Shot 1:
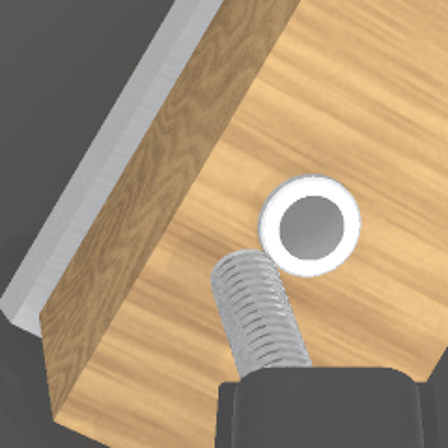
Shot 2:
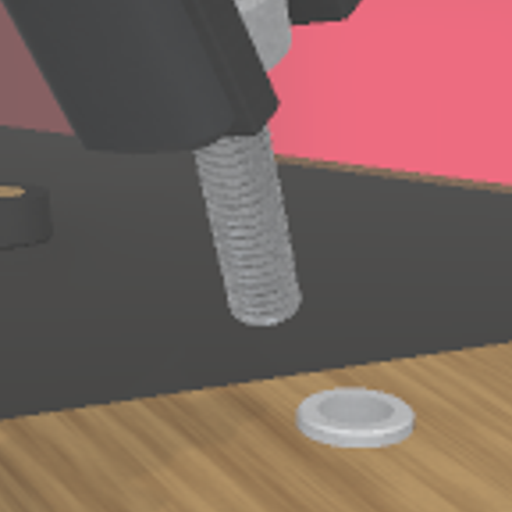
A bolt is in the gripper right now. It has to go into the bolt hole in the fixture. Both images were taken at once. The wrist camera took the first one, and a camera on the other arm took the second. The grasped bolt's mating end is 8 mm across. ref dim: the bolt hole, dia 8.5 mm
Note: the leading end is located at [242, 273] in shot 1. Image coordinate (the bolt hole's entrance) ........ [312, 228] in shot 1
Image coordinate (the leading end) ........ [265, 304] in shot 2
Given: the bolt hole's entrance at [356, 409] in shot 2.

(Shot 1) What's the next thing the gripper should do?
Swing the bolt's back end 2° left and 22° toward the top of the picture, pivoting on its leading end. Shift the bolt 0.0109 m right and 0.0015 m toward the top of the picture. Then push it straight in.
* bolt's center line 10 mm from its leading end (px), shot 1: [263, 333]
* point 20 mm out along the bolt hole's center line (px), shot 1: [356, 281]
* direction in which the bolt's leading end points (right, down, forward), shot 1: [-0.26, -0.53, 0.81]
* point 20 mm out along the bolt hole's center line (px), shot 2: [362, 235]
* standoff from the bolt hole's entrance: 0.0103 m
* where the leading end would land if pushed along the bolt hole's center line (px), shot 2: [264, 391]
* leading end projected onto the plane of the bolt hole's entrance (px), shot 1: [225, 246]
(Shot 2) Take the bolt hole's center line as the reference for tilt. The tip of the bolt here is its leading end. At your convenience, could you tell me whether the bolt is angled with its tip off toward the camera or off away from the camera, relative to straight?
Away
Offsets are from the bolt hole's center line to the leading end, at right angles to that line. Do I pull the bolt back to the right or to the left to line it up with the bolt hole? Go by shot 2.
right
